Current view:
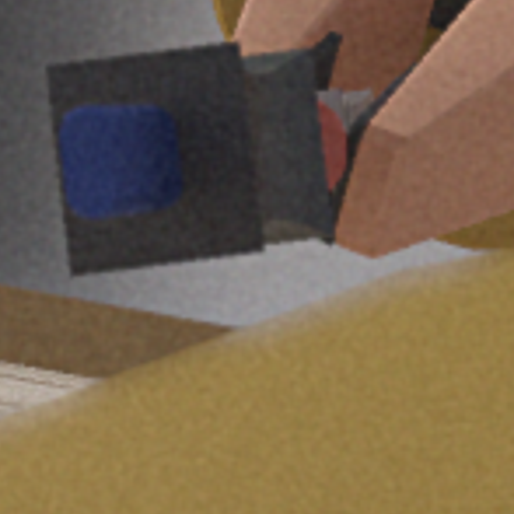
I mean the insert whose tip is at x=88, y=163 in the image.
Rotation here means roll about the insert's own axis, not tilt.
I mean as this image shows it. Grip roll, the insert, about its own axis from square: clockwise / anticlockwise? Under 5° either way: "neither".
anticlockwise
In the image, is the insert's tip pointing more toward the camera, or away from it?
toward
